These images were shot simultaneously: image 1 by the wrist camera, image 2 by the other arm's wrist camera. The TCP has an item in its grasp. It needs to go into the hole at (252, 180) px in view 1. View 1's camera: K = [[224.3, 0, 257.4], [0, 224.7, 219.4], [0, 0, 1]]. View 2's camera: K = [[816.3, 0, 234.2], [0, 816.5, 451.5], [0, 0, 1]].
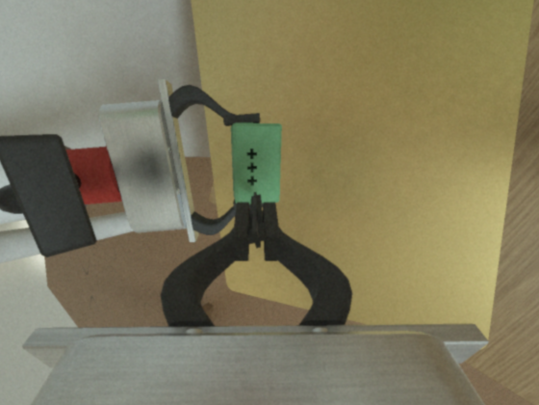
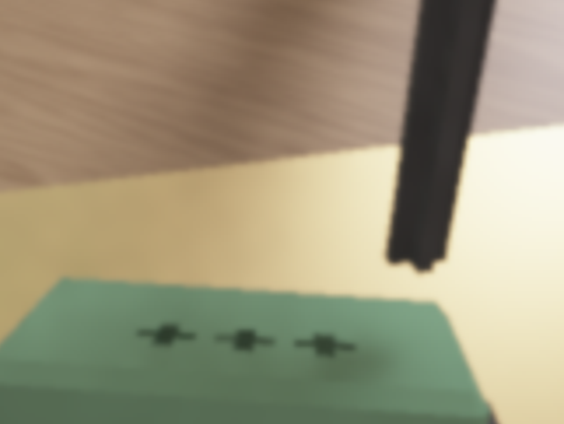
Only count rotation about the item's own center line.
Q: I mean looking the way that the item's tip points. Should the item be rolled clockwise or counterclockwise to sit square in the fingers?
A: Clockwise
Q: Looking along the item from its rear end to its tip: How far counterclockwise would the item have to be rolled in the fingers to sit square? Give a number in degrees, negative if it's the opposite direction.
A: -14
